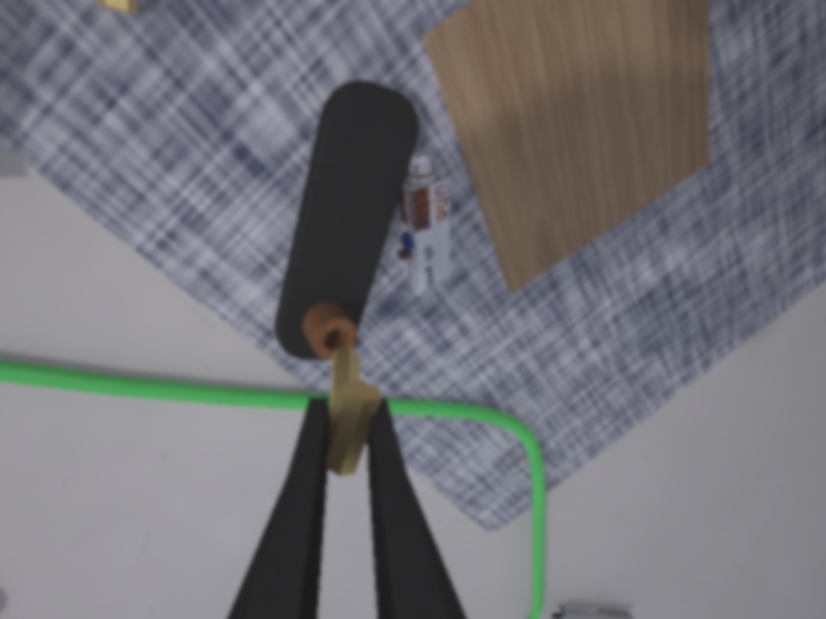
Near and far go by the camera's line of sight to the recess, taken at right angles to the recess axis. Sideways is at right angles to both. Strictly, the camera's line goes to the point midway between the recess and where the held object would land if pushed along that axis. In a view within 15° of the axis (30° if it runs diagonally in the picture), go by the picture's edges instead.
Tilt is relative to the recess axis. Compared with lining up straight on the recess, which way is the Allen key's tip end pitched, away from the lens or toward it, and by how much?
Away from the lens, 15.2°

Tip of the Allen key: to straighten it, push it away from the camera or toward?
Toward

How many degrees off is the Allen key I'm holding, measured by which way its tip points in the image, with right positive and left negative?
14.1°
